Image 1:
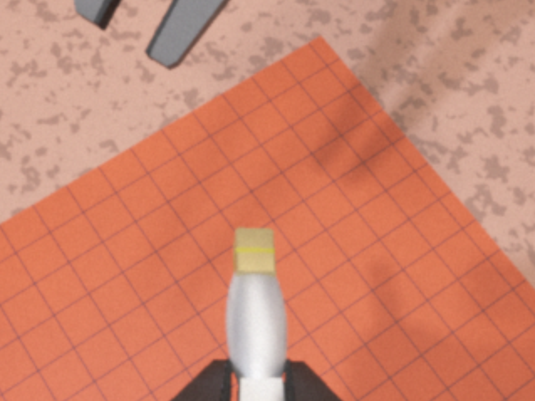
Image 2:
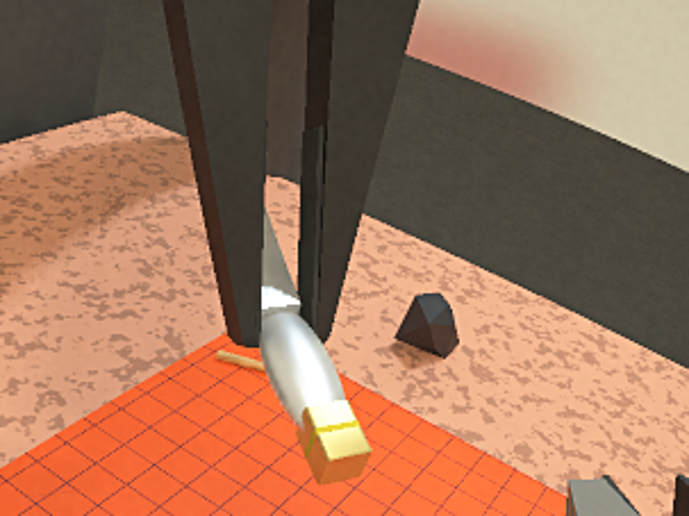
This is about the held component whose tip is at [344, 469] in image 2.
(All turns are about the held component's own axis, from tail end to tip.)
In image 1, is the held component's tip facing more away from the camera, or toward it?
away

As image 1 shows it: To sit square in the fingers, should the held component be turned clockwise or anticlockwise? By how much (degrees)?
6° anticlockwise

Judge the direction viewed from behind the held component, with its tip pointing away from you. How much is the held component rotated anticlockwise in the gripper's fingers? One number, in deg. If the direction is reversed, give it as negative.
-6

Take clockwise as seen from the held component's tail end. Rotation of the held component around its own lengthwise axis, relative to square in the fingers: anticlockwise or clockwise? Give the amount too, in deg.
6° clockwise
